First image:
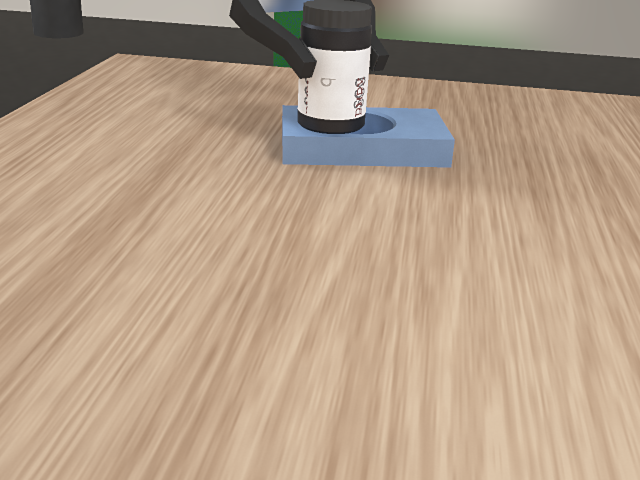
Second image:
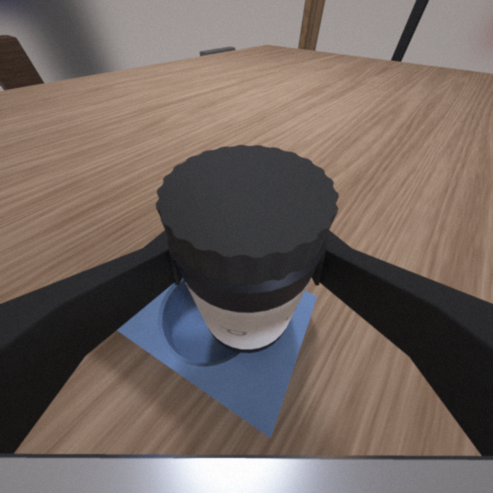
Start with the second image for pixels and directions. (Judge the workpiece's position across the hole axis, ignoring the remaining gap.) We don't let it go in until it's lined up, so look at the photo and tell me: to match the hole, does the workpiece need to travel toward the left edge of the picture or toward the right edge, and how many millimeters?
Toward the left edge, 23 mm
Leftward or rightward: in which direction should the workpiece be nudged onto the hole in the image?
Leftward
